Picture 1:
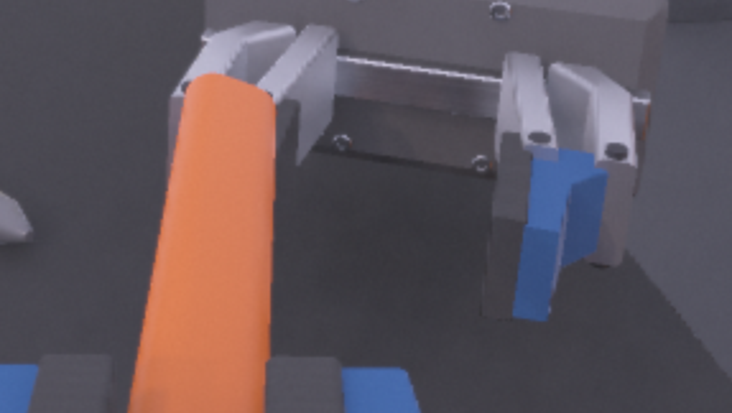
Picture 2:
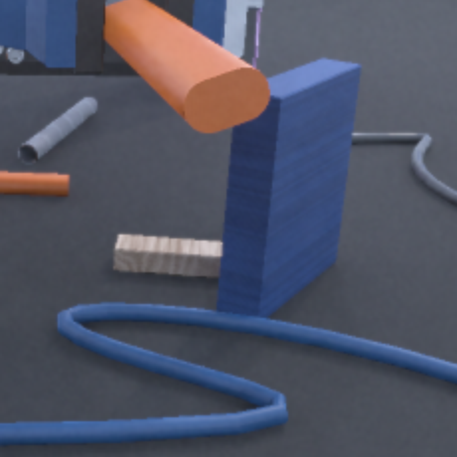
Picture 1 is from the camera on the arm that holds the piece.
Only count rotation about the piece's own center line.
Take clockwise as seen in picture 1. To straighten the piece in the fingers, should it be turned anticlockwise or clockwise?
anticlockwise
